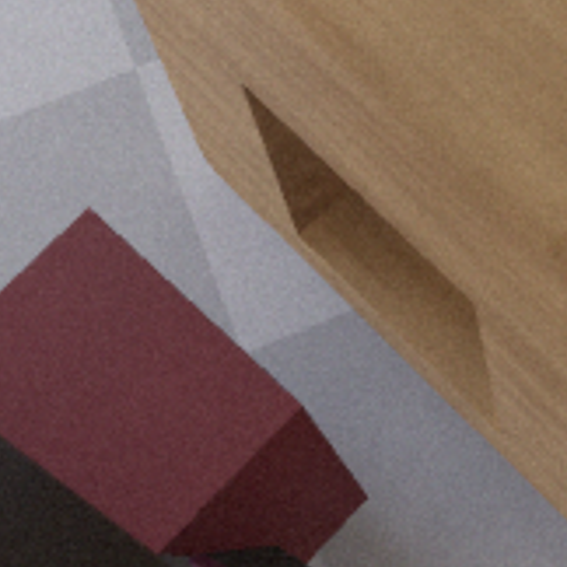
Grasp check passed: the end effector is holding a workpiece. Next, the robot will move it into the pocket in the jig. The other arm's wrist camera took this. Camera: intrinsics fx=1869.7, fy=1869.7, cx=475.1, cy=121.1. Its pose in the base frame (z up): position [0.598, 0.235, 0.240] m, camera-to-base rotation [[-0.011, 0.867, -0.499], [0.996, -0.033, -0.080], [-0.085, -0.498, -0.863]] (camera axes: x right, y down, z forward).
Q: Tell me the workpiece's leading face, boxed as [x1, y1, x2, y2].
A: [88, 206, 369, 497]
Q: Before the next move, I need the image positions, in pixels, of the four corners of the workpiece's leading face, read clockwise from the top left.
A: (88, 206), (302, 404), (369, 497), (179, 319)
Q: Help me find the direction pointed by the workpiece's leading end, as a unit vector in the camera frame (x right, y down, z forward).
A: [0.68, -0.69, 0.24]
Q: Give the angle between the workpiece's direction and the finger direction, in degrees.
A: 66°
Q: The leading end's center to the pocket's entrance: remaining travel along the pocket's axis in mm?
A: 20.0 mm
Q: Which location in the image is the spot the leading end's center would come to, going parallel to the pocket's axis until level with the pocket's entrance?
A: (354, 254)
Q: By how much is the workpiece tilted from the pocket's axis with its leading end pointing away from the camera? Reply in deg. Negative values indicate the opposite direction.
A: -3
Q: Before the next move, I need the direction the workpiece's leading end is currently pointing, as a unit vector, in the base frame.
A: [-0.73, 0.68, 0.08]
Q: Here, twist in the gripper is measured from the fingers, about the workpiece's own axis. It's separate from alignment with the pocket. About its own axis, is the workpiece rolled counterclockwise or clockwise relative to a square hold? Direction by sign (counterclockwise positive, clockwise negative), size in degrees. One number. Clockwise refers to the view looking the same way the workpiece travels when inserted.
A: -4
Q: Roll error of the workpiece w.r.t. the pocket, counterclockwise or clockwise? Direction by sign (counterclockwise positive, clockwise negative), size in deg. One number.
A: 0
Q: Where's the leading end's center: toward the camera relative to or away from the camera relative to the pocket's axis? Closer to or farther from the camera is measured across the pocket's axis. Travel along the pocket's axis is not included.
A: away
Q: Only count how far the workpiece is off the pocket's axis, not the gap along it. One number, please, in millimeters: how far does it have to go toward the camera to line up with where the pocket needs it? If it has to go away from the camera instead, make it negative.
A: +5.6 mm
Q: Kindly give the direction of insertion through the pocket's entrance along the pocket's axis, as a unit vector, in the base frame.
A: [-0.69, 0.72, 0.00]
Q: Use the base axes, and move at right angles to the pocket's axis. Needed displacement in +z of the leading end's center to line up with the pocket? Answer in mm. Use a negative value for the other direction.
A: +3.9
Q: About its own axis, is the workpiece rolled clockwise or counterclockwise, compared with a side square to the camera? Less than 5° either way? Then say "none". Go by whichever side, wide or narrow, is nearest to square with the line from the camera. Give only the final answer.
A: counterclockwise
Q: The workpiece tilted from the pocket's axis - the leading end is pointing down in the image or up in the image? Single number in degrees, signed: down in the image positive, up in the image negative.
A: -5
